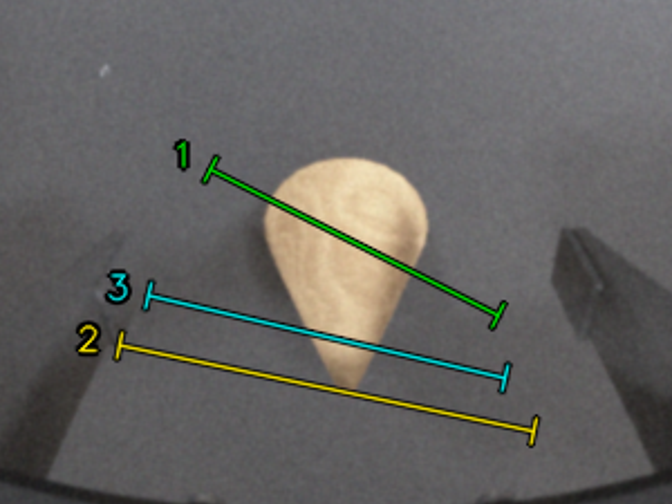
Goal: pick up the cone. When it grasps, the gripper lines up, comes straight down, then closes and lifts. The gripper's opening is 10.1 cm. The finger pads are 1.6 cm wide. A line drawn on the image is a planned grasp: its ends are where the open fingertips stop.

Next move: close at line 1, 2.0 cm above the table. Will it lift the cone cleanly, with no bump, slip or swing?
Yes
